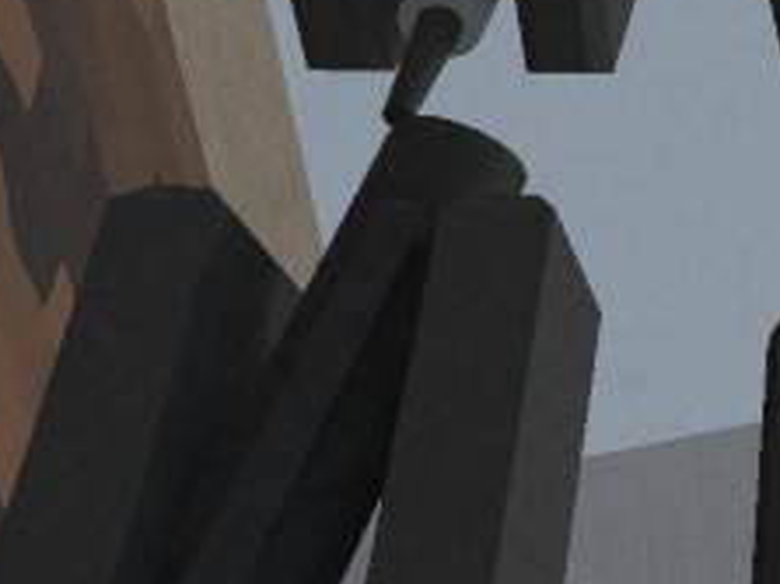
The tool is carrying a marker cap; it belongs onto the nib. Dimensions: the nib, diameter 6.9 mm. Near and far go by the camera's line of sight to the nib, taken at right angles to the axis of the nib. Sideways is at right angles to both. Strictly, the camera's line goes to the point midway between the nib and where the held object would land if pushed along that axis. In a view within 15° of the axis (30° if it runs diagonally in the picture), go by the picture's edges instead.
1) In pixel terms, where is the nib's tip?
(397,116)
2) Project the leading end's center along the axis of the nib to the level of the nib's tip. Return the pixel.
(469,129)
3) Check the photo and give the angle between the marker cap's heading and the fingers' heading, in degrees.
14 degrees
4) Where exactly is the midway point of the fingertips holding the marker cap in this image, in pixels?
(378,237)
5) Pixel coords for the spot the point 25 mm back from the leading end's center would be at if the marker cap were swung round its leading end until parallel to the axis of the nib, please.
(339,455)
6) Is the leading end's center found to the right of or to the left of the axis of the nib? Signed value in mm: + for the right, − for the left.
4.7
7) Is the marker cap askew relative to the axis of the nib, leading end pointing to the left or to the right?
Right
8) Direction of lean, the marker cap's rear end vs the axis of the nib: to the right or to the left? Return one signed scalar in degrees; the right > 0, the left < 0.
-3
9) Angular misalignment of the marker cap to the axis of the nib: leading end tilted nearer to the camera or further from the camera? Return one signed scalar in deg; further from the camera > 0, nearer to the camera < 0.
-26
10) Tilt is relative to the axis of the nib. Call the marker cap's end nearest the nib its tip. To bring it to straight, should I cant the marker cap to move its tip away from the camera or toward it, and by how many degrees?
Tip away from the camera, 26°
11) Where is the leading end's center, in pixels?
(461,150)
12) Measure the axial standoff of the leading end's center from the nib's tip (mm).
2.1 mm
